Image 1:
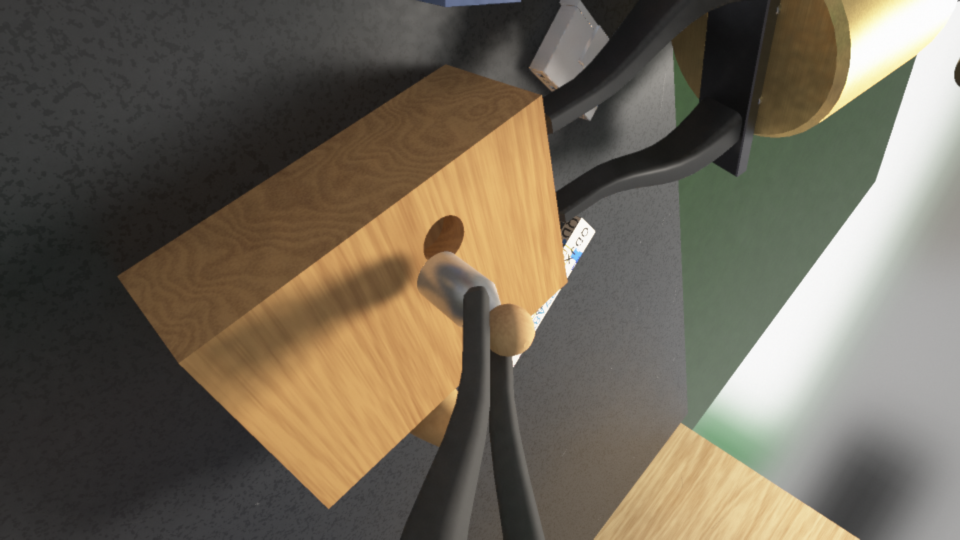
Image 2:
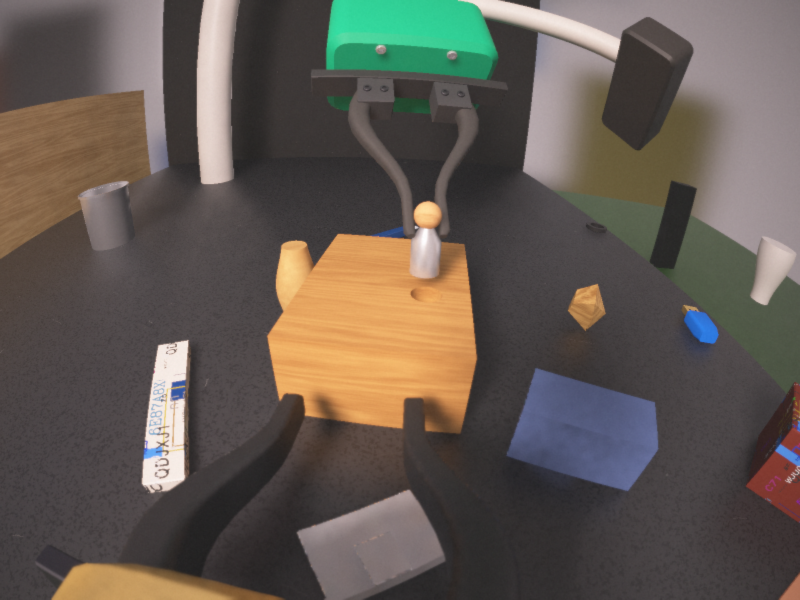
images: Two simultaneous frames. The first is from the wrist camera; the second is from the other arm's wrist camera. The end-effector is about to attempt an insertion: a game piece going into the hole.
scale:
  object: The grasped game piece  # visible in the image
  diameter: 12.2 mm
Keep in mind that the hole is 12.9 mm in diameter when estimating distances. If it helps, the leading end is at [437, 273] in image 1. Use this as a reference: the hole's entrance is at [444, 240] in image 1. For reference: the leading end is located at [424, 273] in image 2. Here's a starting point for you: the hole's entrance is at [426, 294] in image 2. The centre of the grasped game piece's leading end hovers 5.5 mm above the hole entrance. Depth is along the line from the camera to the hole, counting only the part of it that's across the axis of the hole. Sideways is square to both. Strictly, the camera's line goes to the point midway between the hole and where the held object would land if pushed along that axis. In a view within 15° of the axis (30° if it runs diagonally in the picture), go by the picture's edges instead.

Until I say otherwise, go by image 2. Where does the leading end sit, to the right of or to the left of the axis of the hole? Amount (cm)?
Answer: 0.16 cm left
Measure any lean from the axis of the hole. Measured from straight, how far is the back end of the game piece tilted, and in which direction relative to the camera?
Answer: 3.3°, away from the camera
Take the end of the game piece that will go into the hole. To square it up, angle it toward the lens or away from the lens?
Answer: Away from the lens
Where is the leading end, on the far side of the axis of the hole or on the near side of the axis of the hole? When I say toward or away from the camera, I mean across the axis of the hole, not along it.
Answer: far side
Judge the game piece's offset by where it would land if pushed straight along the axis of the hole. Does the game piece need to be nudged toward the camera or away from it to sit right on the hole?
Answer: Toward it
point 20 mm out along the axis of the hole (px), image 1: [502, 275]
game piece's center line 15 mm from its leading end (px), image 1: [478, 306]
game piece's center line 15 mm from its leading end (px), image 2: [426, 238]
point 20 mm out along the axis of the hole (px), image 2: [430, 248]
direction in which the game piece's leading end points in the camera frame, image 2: [-0.04, 0.90, 0.44]
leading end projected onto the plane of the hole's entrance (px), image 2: [423, 285]
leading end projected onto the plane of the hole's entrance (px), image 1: [422, 264]
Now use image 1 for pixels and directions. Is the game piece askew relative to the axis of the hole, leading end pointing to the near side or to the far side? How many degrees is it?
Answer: 0.5 deg to the far side
